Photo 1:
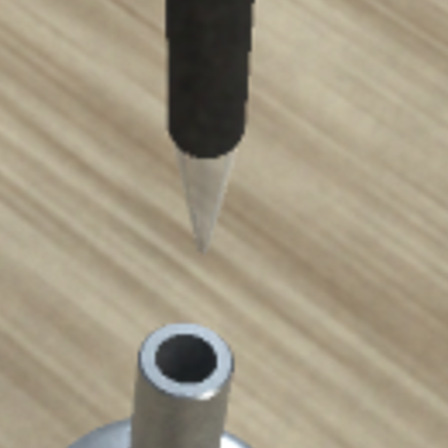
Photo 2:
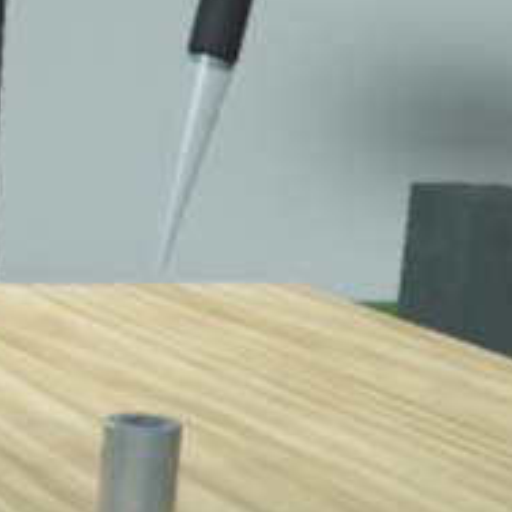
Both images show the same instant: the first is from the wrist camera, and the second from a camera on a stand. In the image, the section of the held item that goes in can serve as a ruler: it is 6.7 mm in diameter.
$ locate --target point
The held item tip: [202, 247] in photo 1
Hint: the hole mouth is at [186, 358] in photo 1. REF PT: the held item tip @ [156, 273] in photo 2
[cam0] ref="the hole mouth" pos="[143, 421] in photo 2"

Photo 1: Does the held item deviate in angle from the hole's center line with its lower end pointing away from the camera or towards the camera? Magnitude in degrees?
19° away

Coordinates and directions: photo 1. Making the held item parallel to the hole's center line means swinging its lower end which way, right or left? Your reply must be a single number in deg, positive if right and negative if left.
-2

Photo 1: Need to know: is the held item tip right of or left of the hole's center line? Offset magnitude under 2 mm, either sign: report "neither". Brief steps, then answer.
Lower end at [202, 247], hole at [186, 358]
Gap along the axis ≈ 20.7 mm
Pushed straight in, it lands at [187, 364]
Its miss has a component of 1.5 px right
Scale that way ≈ 8.82 px/mm
Offset = 1.5 / 8.82 = 0.2 mm
=> neither
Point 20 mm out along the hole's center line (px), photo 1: [201, 245]
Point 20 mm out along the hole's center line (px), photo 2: [155, 278]
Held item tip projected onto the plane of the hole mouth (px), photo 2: [144, 419]

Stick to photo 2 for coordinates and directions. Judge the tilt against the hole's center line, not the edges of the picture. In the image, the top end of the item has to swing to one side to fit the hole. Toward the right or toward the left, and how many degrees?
Toward the left, 9°

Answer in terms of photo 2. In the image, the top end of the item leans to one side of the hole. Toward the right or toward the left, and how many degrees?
Toward the right, 9°
